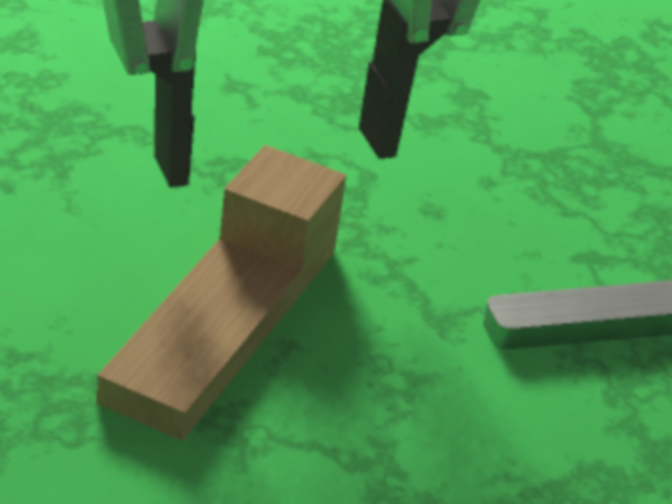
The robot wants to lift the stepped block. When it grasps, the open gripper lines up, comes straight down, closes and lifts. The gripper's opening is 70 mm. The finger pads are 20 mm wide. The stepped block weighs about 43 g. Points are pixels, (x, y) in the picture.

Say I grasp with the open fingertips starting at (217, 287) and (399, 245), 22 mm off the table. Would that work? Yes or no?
No
